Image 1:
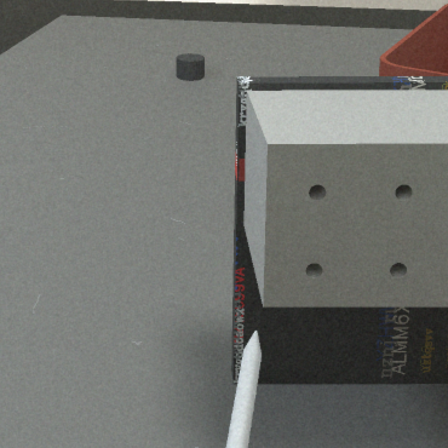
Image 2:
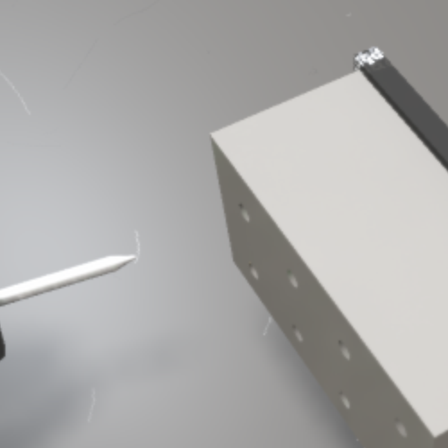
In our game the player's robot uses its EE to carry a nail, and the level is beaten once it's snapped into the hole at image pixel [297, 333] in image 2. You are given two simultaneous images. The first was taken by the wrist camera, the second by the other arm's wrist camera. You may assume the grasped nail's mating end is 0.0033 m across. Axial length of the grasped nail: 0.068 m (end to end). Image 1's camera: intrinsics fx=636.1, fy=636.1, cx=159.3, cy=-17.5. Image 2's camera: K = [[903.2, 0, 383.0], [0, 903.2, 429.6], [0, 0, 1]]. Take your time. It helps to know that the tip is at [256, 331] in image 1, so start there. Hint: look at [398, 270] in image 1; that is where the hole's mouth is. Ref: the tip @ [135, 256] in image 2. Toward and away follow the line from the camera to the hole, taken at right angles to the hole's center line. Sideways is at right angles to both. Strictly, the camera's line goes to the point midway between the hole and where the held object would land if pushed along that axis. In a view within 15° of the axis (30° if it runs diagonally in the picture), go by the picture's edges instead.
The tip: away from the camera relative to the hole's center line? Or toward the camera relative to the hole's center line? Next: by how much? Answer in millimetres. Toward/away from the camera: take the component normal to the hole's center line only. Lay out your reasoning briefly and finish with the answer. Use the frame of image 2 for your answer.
Image 2: tip at [135, 256], hole at [297, 333]
Image 1: tip at [256, 331], hole at [398, 270]
Let g be the gap along the axis, d the offset away from image 2's camera, and s the offset downward in image 2
s ≈ -28.9 mm
In image 2 it looks 23.6 mm out along the axis: 0.97 g + 0.24 d + 0.02 s = 23.6
In image 1 it looks -29.4 mm across the axis (right is positive): -0.91 d + 0.41 s = -29.4
Solving: g = 20.2 mm, d = 19.3 mm
So: Away, 19.3 mm

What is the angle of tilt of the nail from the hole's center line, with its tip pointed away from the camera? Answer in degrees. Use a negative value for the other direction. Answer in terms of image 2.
-15

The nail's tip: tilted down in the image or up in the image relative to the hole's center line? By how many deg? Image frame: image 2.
Down, 8°
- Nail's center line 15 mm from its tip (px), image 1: [244, 401]
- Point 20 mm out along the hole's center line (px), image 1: [436, 334]
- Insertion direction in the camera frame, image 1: [0.00, -0.17, 0.98]
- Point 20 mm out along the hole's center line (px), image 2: [212, 376]
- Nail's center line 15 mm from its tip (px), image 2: [68, 277]
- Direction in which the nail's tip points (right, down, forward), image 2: [0.95, -0.30, 0.05]
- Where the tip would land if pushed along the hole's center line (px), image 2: [217, 219]
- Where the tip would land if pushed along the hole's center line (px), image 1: [242, 267]

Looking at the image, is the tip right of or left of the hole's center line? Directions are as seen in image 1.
Left

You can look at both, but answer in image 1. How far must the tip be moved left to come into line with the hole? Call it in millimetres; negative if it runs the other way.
-32.0

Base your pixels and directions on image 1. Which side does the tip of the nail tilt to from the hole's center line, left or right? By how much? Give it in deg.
Right, 17°
